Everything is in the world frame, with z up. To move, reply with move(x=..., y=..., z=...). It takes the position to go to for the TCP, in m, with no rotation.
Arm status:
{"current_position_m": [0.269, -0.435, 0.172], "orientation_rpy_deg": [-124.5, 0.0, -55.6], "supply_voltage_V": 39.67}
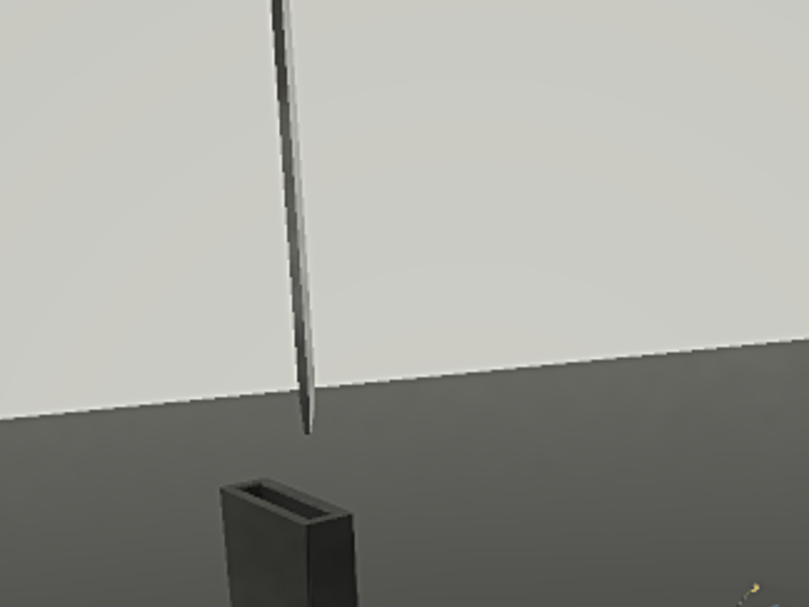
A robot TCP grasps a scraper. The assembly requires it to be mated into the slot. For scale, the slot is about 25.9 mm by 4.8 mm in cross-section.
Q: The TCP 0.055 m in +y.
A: move(x=0.269, y=-0.380, z=0.172)
